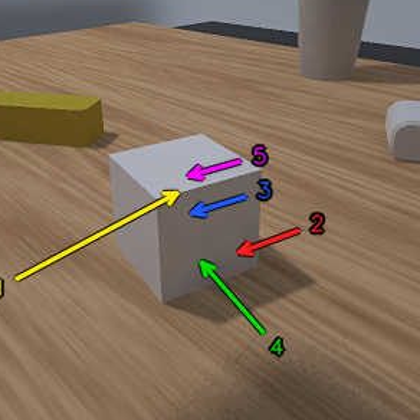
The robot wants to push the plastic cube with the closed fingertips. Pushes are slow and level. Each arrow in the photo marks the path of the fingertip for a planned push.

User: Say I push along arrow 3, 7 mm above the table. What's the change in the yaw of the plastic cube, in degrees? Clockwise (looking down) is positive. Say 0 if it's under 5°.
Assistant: -12
